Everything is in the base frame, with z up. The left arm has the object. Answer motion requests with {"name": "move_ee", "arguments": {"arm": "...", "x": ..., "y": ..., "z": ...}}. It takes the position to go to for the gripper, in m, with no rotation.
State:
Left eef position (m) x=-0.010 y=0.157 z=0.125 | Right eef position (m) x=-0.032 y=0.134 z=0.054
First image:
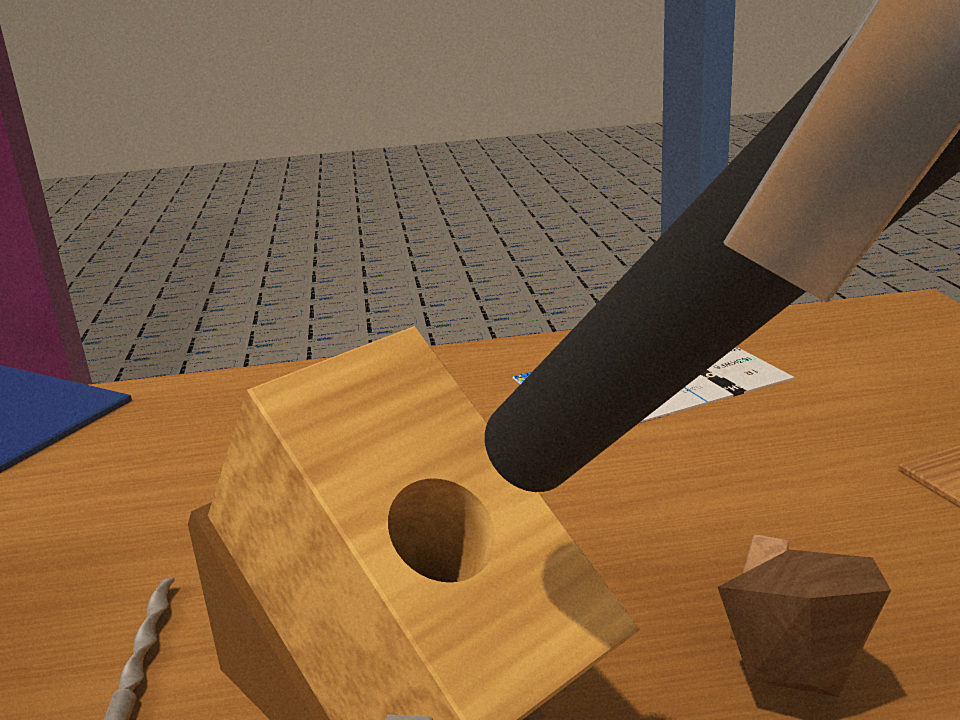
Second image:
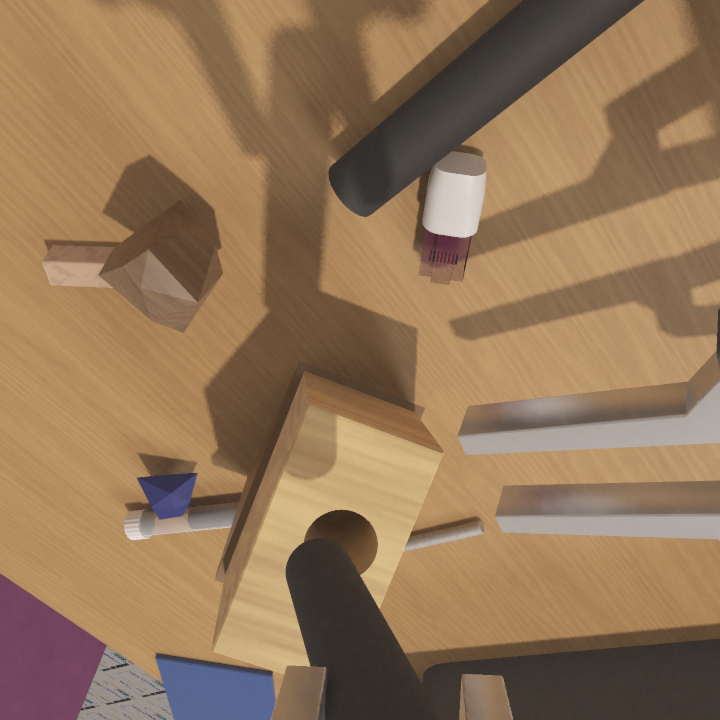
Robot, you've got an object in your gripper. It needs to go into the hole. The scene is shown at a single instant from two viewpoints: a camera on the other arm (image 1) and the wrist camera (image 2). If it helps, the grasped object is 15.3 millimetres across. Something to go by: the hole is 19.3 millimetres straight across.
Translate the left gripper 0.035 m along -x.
{"name": "move_ee", "arguments": {"arm": "left", "x": -0.045, "y": 0.157, "z": 0.125}}
